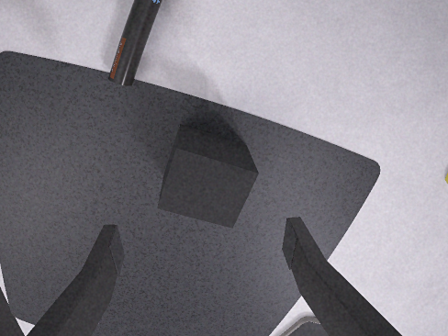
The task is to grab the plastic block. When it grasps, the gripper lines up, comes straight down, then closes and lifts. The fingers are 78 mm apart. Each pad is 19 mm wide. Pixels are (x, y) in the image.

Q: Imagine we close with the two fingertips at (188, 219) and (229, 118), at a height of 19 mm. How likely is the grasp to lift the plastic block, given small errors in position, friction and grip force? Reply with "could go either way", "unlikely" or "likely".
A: likely
